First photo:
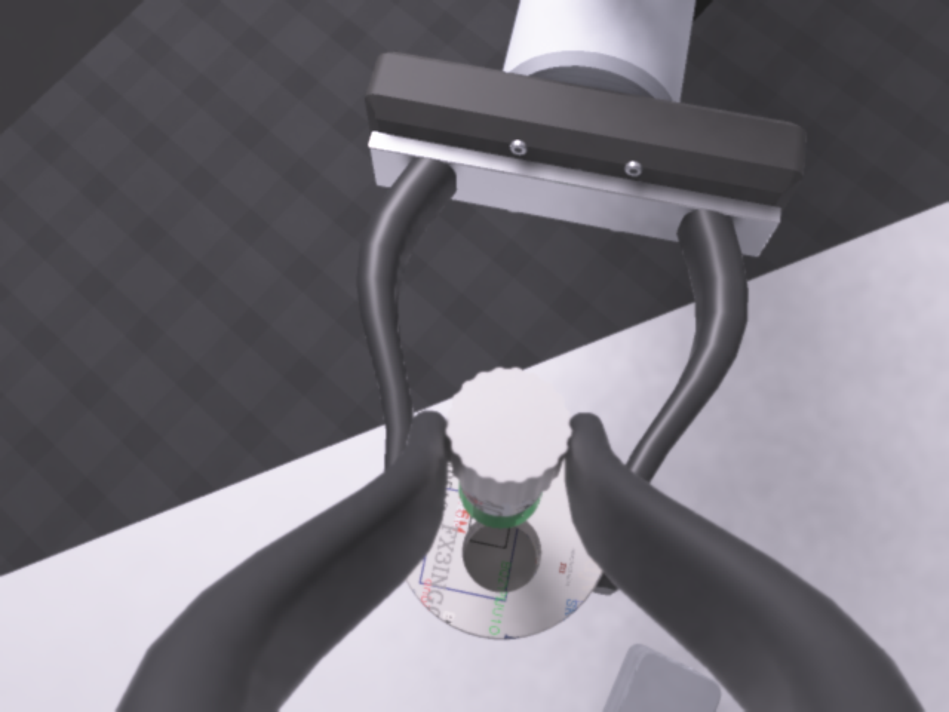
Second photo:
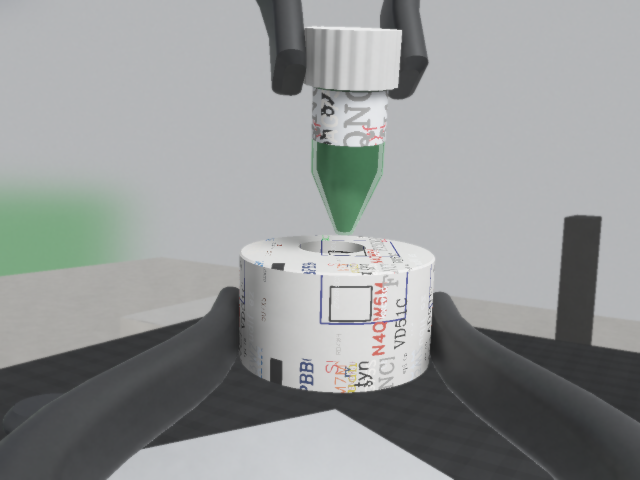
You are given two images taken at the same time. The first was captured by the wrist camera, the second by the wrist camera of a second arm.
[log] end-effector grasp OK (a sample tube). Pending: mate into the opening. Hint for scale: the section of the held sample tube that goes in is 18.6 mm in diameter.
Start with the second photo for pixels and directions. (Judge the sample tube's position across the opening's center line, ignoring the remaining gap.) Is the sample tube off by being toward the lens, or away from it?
Toward the lens, 8 mm.
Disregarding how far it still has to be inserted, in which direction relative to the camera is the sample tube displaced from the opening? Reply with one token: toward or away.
toward
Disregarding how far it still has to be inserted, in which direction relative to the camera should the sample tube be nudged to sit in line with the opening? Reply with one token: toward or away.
away
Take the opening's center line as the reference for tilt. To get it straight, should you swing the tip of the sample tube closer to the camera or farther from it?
closer
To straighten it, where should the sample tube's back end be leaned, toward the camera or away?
It should be leaned away from the camera.
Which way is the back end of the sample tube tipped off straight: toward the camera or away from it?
The back end is tipped toward the camera.
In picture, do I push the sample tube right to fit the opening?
No
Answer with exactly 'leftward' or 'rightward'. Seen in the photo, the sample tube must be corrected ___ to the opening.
leftward
